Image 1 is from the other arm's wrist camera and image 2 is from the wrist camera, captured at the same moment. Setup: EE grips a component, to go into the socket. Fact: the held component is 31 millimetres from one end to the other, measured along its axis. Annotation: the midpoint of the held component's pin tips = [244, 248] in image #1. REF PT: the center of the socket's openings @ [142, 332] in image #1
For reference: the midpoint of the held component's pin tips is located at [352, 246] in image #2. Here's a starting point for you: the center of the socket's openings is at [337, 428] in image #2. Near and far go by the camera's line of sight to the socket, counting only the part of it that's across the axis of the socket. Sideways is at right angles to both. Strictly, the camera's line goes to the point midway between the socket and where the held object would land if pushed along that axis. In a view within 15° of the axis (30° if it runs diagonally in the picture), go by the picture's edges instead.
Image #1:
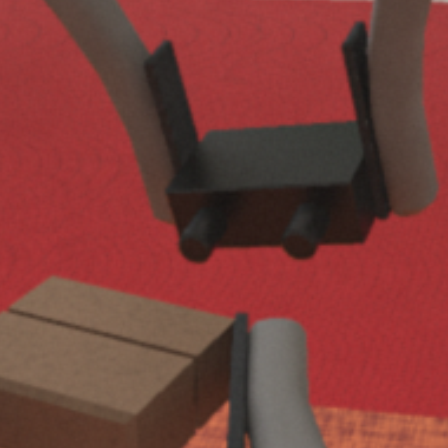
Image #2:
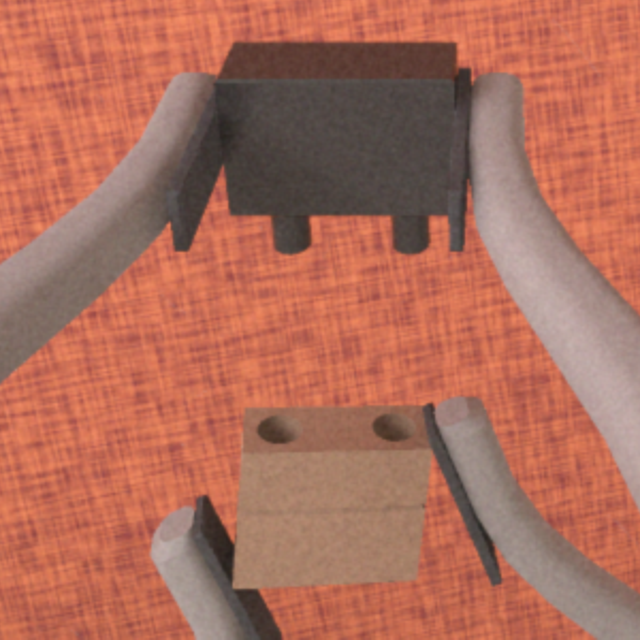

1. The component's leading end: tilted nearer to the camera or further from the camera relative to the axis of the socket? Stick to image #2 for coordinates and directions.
further
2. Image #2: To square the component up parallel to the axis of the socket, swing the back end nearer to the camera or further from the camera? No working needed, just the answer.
further
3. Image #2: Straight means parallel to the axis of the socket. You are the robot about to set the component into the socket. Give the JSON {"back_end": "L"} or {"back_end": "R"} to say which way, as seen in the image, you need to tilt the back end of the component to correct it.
{"back_end": "R"}
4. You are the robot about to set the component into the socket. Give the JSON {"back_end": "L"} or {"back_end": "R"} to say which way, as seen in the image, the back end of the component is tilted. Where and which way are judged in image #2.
{"back_end": "L"}
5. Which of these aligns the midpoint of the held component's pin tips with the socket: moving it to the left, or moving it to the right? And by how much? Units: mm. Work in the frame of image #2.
0.5 mm right
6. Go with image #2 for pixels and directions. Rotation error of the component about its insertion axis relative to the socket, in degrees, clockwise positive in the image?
+10
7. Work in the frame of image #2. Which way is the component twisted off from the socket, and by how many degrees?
Clockwise, 10°
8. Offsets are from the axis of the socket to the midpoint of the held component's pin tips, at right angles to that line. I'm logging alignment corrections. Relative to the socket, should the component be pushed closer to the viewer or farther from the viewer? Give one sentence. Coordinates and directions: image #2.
It should be pushed closer to the viewer.
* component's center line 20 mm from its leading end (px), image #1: [281, 184]
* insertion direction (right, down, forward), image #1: [-0.43, 0.38, -0.82]
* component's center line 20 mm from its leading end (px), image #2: [344, 130]
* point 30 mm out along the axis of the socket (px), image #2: [354, 254]
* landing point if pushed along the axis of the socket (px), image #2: [335, 423]
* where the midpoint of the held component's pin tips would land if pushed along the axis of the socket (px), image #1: [141, 339]
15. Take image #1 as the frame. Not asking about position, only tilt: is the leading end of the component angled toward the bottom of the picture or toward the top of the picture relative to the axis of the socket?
down
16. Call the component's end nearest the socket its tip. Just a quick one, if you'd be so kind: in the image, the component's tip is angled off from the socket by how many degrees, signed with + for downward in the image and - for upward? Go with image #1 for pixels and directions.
+11°
